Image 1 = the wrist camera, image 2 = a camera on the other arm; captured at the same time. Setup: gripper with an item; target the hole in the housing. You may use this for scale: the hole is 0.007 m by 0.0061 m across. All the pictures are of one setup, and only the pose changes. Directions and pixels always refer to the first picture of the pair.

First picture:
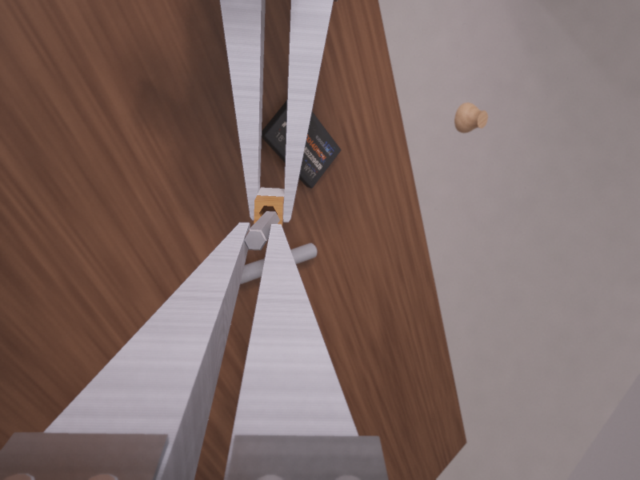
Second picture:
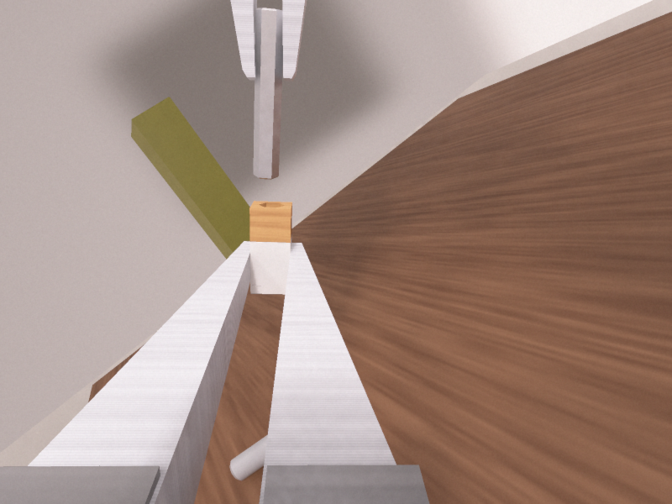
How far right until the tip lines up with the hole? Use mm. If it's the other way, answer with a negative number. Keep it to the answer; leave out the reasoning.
-1.5
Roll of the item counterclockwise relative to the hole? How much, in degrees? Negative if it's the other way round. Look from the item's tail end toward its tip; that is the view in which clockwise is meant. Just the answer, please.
0.0
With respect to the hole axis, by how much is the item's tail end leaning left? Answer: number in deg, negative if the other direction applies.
3.9
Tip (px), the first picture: [270, 219]
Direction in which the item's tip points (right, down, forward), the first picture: [0.00, -0.19, 0.98]

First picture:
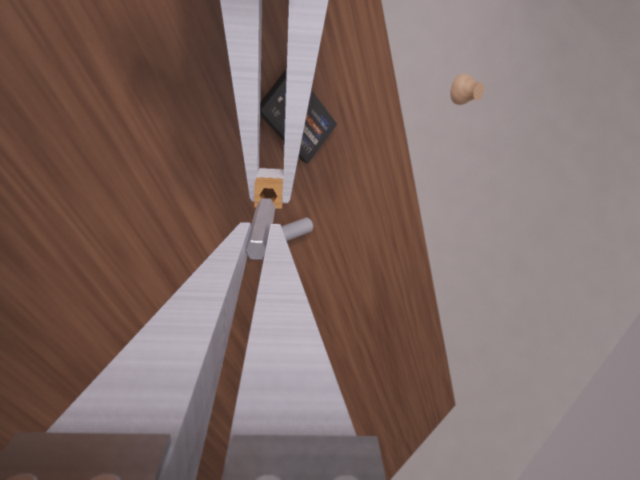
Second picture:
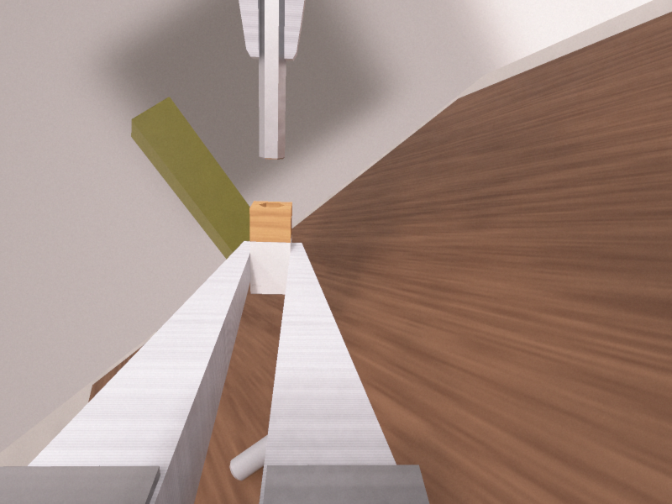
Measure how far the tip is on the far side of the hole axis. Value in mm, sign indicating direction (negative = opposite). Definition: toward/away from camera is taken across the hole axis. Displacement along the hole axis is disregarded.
0.0
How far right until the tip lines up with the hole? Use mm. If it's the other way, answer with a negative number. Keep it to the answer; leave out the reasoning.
0.0
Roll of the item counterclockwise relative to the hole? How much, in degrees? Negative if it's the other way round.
0.0
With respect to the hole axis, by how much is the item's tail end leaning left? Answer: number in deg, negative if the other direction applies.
0.0
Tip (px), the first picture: [266, 206]
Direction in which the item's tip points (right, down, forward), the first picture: [-0.05, -0.39, 0.92]

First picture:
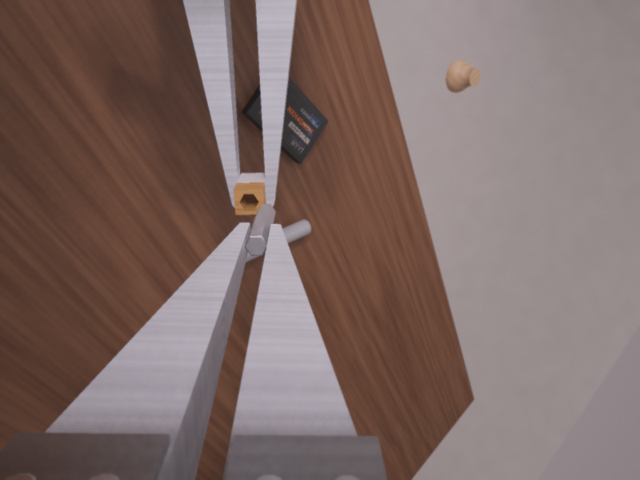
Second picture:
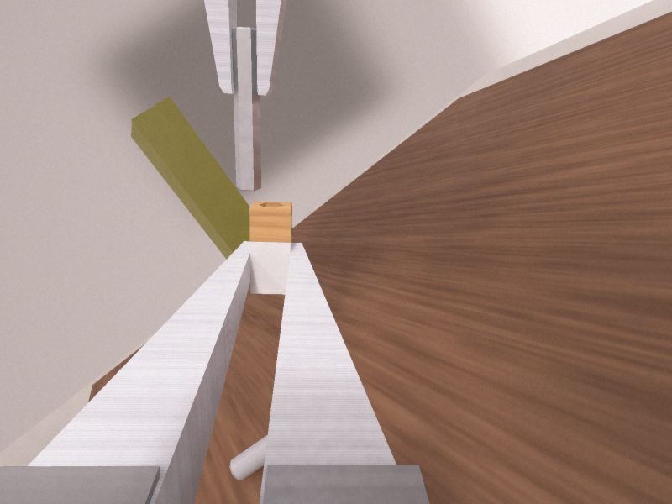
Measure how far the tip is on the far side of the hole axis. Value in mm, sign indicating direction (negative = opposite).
0.5
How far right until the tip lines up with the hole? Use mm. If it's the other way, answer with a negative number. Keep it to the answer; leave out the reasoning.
-6.9
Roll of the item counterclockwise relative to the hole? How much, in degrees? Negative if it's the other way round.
0.1
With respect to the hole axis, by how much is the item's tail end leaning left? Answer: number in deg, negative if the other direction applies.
1.5
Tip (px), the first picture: [266, 211]
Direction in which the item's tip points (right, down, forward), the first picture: [-0.05, -0.30, 0.95]

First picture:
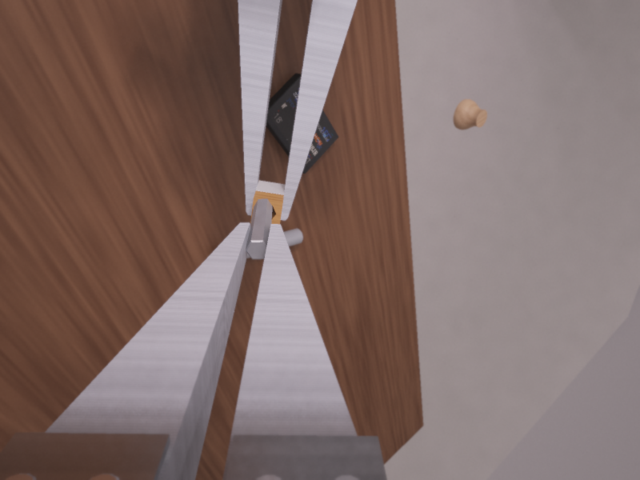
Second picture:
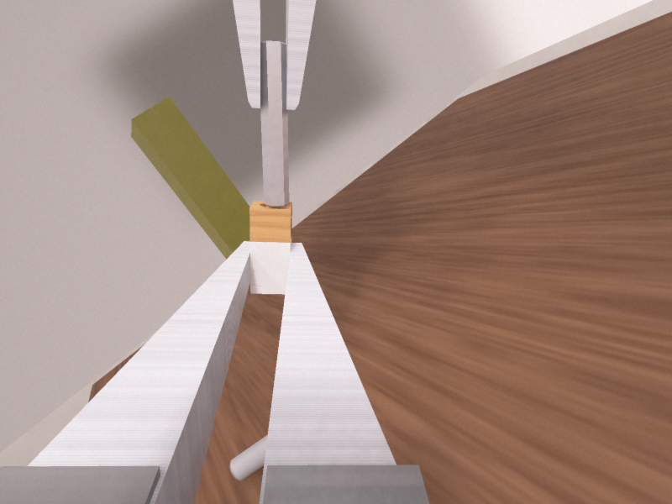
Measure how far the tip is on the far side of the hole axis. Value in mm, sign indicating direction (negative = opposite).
-2.3
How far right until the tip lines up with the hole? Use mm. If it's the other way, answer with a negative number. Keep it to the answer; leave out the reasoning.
1.7
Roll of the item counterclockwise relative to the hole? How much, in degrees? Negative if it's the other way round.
9.9
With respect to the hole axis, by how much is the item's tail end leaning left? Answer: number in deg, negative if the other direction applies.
-1.9
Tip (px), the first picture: [263, 206]
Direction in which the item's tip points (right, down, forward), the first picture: [-0.08, -0.38, 0.92]

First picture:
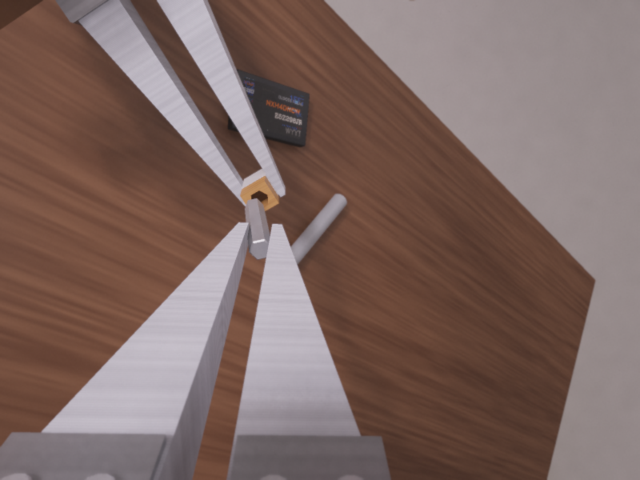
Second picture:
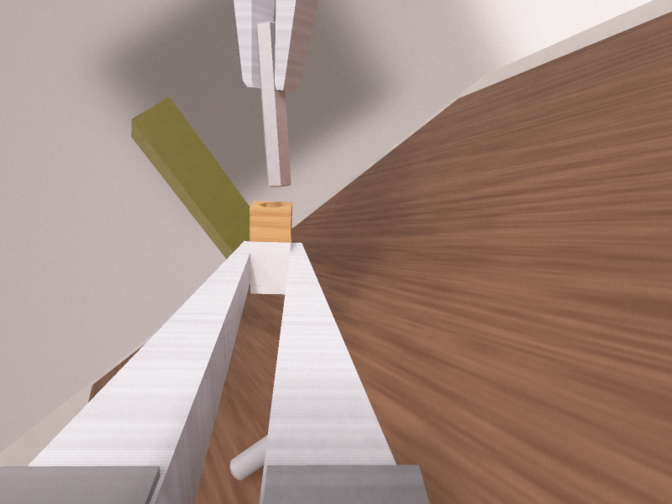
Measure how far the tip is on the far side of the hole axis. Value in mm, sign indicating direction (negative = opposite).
1.1
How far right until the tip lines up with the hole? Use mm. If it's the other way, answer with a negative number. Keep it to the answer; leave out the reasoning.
1.7
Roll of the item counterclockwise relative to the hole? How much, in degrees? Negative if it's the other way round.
-20.0
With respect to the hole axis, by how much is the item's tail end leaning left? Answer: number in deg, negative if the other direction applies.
-5.0
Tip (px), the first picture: [254, 206]
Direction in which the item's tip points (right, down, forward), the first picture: [-0.19, -0.38, 0.91]
